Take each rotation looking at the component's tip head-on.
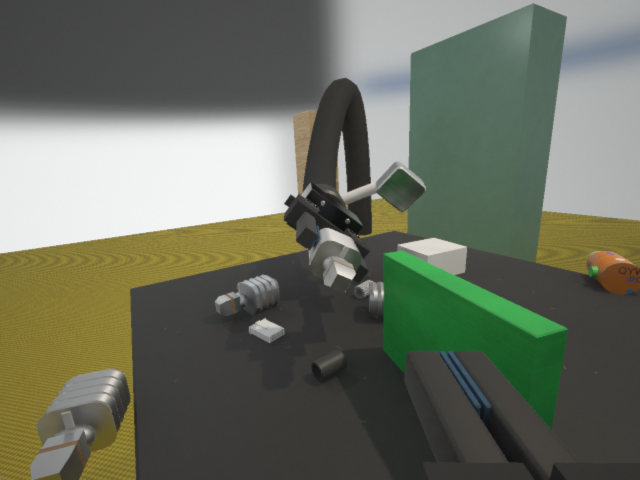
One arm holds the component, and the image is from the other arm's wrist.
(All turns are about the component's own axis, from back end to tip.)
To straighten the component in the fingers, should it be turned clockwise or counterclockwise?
Clockwise

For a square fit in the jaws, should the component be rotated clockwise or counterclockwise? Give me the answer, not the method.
Clockwise
